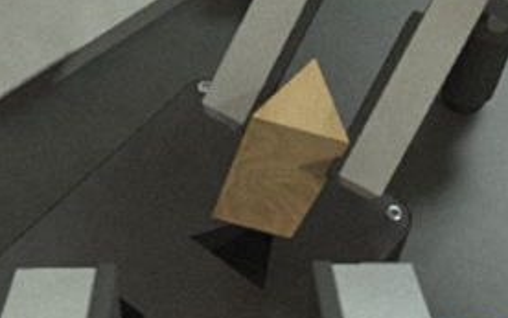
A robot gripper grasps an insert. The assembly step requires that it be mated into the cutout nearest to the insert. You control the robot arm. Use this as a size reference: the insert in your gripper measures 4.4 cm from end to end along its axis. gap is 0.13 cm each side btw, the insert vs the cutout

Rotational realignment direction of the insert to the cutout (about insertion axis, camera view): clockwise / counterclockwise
clockwise
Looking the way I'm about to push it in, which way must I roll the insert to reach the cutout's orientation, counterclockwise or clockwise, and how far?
Clockwise, 29°.
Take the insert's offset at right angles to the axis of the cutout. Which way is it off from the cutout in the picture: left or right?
Right
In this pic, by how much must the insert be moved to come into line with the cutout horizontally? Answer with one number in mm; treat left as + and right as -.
+2.0 mm
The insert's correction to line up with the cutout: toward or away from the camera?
Toward
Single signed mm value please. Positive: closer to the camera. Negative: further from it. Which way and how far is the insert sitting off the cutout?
-2.9
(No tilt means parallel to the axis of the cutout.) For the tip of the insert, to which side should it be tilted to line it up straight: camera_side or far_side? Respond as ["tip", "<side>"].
["tip", "camera_side"]
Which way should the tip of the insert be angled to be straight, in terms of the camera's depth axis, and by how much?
Toward the camera, 7°
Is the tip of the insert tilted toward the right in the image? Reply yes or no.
no
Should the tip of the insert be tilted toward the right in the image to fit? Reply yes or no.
yes
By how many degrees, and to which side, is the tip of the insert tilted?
10° to the left
